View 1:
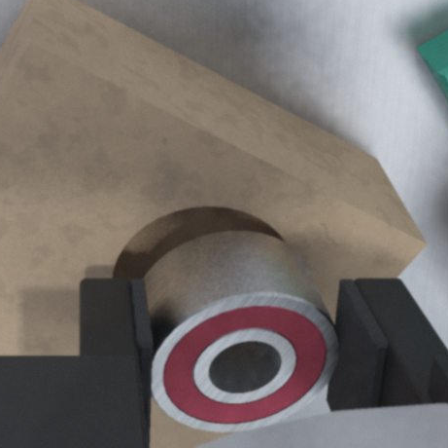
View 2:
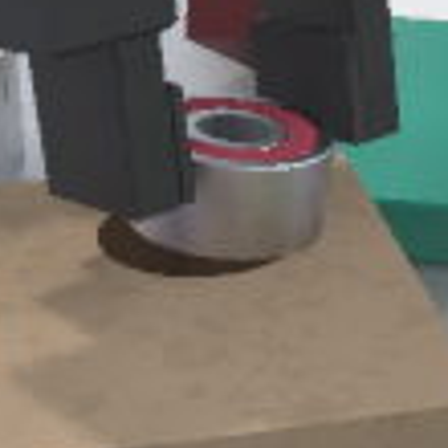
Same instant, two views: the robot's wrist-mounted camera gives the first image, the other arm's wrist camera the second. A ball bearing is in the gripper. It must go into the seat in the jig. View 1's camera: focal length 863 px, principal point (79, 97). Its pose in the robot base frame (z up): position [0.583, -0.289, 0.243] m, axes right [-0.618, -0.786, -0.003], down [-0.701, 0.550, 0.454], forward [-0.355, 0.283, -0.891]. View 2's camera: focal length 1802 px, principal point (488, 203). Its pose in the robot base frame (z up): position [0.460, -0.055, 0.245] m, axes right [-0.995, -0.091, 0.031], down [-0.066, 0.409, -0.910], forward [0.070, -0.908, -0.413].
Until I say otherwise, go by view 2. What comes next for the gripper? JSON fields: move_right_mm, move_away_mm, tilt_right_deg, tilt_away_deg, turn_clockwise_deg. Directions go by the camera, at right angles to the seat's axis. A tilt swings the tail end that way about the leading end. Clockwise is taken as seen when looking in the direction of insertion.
{"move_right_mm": -3.0, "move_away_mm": -0.2, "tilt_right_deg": -7, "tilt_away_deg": -1, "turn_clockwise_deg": 0}

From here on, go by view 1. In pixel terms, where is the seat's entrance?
(203, 283)

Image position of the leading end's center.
(222, 301)

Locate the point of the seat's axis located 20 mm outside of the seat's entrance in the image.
(224, 392)

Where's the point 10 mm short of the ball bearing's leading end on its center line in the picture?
(241, 356)

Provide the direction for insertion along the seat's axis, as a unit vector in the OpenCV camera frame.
[0.00, -0.45, 0.89]

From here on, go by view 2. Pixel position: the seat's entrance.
(201, 231)

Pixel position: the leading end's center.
(225, 216)

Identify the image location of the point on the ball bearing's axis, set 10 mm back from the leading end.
(232, 142)

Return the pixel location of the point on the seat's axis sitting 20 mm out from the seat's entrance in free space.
(195, 80)

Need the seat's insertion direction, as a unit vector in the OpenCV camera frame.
[-0.03, 0.91, 0.41]

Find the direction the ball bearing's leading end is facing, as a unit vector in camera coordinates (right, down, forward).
[-0.15, 0.91, 0.38]

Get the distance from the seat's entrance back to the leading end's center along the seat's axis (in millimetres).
2

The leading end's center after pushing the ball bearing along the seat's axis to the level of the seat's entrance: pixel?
(225, 229)

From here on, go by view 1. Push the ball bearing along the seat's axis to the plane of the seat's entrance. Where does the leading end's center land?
(220, 292)
